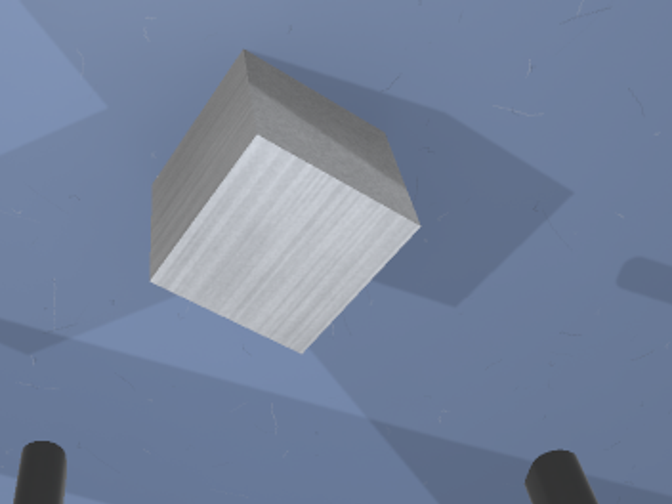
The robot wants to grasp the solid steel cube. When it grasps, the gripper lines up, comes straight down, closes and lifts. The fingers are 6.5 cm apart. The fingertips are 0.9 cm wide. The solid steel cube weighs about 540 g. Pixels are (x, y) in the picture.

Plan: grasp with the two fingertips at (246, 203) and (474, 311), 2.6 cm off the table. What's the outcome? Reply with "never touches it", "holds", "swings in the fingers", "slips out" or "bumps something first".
bumps something first
